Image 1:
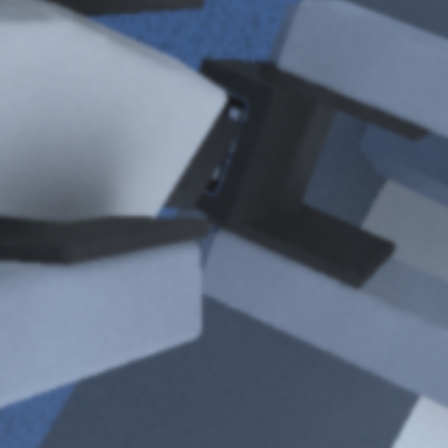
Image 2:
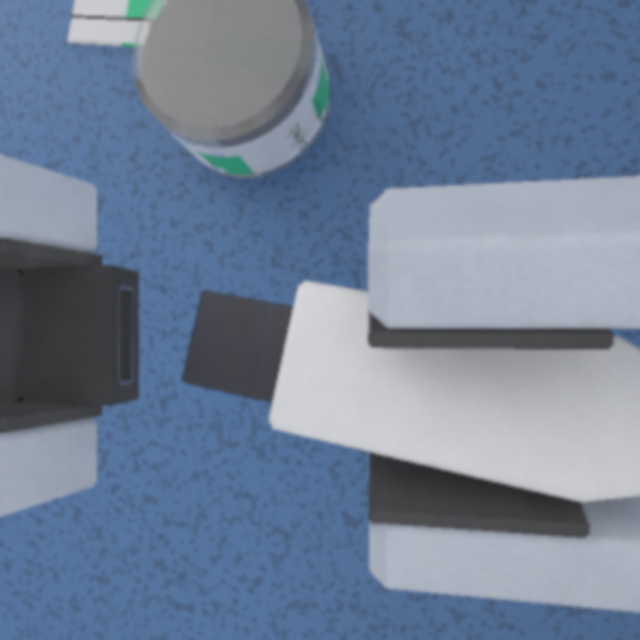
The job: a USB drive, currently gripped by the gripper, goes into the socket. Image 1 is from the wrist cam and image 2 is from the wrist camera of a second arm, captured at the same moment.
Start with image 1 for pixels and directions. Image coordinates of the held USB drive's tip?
[203, 159]

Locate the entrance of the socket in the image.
[214, 141]

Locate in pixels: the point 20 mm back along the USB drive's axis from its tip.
[122, 136]

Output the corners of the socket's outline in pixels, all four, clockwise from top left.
[214, 87], [248, 102], [215, 195], [182, 178]

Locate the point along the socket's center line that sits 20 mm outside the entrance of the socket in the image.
[128, 148]

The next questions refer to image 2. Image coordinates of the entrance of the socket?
[126, 335]

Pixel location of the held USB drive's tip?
[194, 337]

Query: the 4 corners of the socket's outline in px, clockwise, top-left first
[119, 288], [132, 290], [132, 380], [119, 382]

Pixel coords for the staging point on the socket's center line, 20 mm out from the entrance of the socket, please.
[271, 335]

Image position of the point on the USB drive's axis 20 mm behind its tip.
[354, 370]

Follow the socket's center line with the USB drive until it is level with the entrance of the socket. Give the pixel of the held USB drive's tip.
[114, 337]

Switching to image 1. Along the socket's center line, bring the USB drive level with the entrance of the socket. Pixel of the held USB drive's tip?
[246, 154]

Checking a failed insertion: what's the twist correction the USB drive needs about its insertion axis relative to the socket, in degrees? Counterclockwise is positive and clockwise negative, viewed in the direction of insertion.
8°

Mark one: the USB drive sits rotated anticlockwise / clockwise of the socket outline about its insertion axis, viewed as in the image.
clockwise

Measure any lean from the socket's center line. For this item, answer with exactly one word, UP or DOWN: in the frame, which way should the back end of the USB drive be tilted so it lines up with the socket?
DOWN

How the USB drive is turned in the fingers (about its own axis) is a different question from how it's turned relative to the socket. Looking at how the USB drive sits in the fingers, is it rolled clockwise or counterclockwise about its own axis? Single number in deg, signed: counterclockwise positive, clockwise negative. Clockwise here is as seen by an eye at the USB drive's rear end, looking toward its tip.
-32

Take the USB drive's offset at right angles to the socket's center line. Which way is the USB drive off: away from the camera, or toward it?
toward

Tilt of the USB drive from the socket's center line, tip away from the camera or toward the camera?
Away

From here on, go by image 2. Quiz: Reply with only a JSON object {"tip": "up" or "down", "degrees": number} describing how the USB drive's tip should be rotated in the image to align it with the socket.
{"tip": "down", "degrees": 11}

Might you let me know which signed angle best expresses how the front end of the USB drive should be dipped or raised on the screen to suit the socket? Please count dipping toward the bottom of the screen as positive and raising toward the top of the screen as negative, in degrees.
+11°
